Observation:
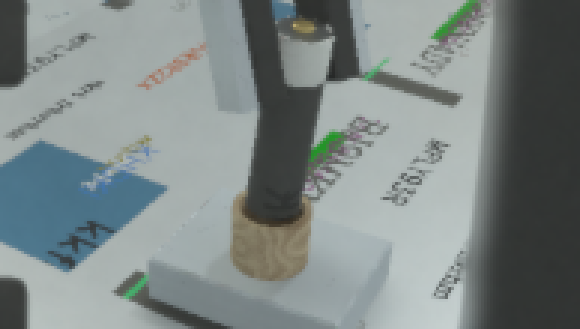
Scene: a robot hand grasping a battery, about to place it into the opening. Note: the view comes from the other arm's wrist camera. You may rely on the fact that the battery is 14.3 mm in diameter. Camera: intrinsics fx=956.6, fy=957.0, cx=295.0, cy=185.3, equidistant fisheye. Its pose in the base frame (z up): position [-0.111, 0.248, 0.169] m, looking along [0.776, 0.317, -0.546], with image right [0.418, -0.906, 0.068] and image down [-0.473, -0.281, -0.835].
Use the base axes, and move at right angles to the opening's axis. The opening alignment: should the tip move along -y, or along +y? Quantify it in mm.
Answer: 0 mm

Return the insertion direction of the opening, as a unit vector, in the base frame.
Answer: [0.00, 0.00, -1.00]

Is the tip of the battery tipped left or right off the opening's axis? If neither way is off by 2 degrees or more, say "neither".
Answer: Left

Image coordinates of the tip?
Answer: [272, 205]

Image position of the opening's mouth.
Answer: [272, 207]

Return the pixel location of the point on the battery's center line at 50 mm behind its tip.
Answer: [303, 29]

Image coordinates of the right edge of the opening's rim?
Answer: [302, 209]

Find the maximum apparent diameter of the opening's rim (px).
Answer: 59 px

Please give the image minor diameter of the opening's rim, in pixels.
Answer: 33 px

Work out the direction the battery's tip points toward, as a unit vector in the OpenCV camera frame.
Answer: [-0.15, 0.81, 0.56]

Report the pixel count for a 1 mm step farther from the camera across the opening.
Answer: 2.2

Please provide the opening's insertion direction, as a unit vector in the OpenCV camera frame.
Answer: [-0.07, 0.84, 0.55]

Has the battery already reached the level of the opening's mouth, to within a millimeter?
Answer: Yes

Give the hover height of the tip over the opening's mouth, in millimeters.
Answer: 1 mm

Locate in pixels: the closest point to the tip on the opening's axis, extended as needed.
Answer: [272, 205]

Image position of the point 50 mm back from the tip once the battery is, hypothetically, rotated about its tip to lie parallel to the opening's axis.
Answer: [285, 25]

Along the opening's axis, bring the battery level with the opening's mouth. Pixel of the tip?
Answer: [272, 207]

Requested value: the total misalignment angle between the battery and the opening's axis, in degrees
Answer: 5 degrees
